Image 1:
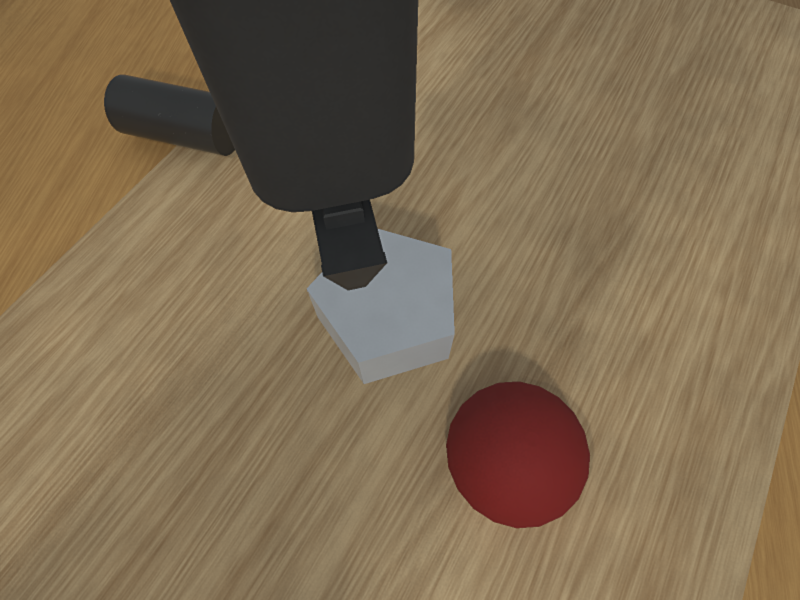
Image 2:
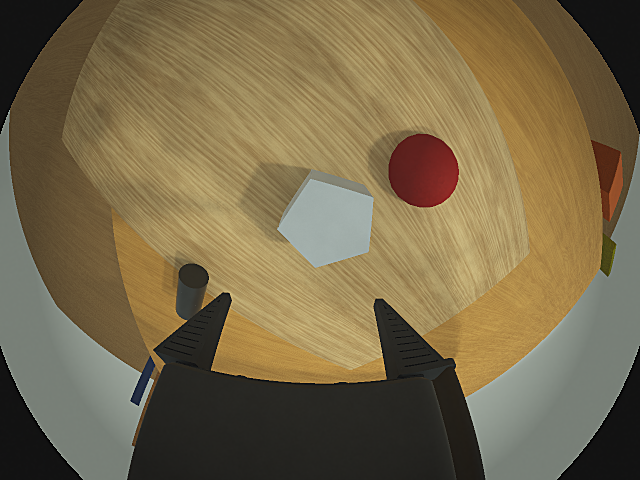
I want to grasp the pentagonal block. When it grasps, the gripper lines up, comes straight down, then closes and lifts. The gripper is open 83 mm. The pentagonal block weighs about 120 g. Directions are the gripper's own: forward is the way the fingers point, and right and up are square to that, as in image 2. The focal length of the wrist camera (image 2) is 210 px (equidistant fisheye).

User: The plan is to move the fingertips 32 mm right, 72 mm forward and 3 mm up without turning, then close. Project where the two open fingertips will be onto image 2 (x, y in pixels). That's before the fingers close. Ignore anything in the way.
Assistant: (295, 233) and (391, 237)

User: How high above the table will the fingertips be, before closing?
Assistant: 24 mm

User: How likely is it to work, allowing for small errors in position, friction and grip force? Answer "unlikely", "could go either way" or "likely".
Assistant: unlikely

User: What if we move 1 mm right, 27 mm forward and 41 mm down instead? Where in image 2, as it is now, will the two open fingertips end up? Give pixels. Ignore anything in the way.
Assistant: (254, 308) and (358, 311)

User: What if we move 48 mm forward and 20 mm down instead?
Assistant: (254, 271) and (357, 274)

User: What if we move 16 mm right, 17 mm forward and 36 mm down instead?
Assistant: (269, 315) and (380, 316)

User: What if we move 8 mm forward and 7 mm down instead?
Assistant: (236, 295) and (369, 300)

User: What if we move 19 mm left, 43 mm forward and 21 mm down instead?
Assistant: (231, 275) and (334, 280)

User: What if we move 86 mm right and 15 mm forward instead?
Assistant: (374, 285) and (473, 280)

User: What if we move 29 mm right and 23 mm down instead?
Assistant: (282, 324) and (407, 323)
